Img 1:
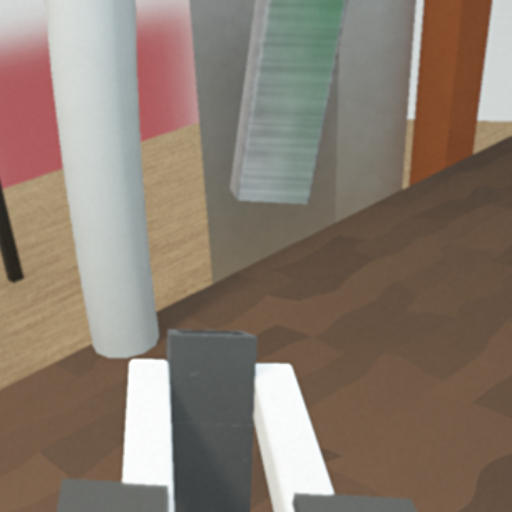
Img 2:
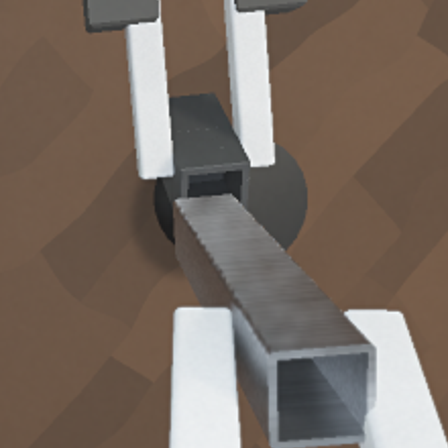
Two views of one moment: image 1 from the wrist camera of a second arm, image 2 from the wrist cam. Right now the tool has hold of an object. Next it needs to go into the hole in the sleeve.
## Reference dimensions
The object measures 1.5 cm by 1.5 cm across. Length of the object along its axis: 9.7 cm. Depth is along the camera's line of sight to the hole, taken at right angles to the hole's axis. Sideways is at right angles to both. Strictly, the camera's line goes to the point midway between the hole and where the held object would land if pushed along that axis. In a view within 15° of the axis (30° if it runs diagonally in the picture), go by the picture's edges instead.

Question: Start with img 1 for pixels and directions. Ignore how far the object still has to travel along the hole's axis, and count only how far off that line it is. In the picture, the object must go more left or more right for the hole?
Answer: More left
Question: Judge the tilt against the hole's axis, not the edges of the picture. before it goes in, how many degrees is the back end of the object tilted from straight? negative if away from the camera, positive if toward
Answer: +20.0°
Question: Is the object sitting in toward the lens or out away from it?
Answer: in
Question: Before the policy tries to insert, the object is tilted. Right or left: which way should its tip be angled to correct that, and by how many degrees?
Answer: Right, 5.9 degrees
